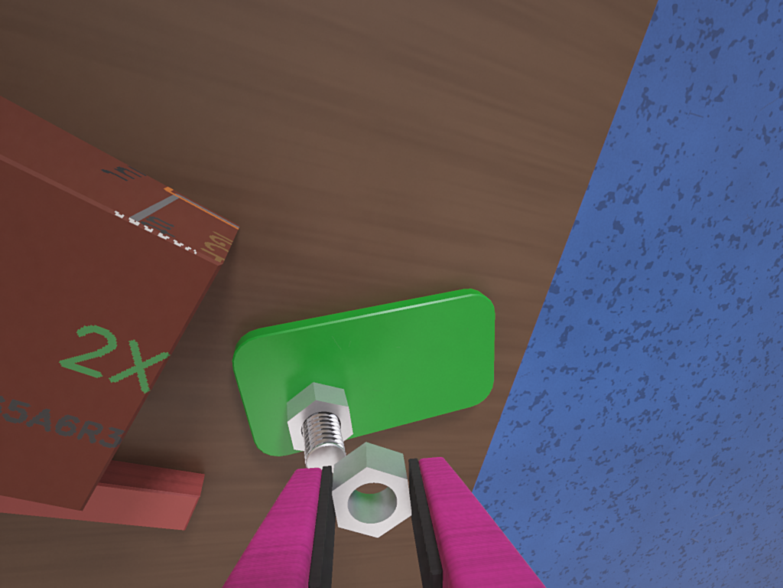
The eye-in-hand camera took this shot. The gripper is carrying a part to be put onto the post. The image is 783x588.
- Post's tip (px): (326, 460)
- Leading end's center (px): (371, 475)
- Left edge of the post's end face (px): (306, 466)
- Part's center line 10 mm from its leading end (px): (372, 502)
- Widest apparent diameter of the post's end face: 41 px
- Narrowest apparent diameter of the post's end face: 30 px
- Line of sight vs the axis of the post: 44°
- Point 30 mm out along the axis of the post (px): (341, 562)
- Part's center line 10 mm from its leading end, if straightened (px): (379, 505)
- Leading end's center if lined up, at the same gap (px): (329, 479)
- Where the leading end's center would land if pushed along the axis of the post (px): (365, 456)

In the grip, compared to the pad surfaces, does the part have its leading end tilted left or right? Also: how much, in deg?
0°

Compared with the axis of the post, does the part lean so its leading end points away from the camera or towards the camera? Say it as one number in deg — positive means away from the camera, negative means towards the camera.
7

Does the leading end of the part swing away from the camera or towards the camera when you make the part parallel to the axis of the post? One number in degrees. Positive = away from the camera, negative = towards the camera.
-7

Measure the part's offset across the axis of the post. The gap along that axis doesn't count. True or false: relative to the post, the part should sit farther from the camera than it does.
False

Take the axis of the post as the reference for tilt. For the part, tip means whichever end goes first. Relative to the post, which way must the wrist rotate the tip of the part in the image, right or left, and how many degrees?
Left, 9 degrees
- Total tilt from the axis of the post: 12°
